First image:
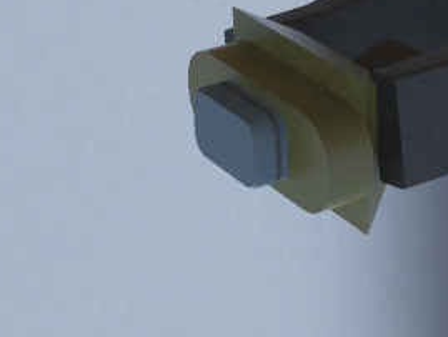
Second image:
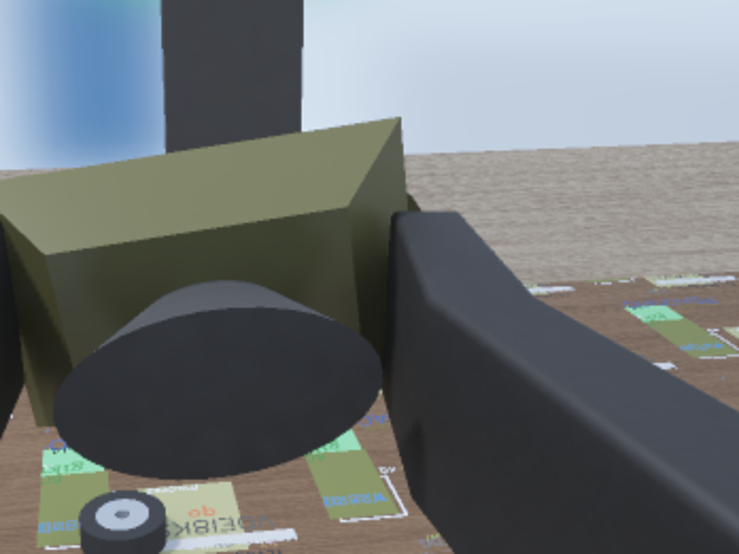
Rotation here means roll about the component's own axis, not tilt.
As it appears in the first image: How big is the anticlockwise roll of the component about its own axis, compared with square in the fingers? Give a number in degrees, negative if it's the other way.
-8
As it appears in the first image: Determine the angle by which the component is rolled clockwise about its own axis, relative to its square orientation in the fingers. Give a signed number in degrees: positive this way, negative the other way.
8
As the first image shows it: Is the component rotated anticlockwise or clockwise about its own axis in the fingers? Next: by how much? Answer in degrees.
8 degrees clockwise
